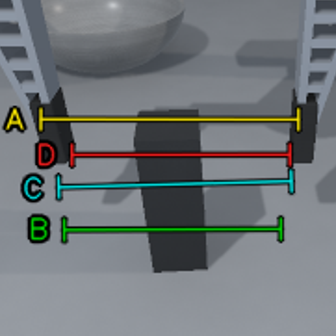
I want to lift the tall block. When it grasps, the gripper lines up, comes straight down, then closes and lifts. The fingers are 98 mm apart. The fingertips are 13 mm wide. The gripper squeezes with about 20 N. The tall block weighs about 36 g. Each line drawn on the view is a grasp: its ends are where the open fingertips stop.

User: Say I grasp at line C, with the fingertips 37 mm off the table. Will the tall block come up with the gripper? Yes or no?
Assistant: Yes
